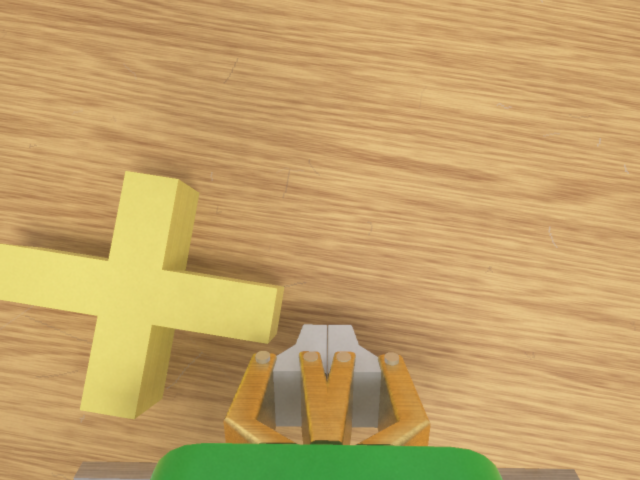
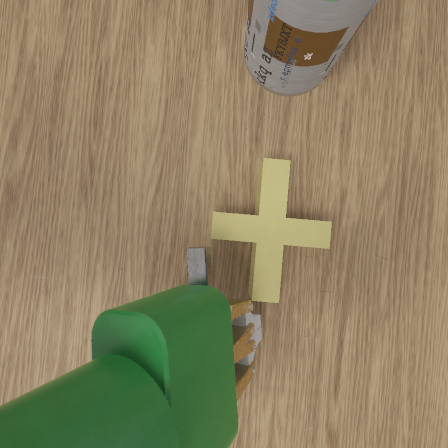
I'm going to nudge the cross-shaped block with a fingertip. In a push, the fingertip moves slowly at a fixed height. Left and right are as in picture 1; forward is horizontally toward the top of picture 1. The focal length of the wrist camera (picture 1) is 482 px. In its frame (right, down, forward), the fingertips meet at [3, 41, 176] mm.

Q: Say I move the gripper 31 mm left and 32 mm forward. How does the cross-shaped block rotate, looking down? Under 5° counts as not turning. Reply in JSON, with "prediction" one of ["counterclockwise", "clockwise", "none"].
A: {"prediction": "counterclockwise"}

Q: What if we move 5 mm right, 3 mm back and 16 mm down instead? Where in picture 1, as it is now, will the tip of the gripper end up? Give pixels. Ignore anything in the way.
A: [340, 351]
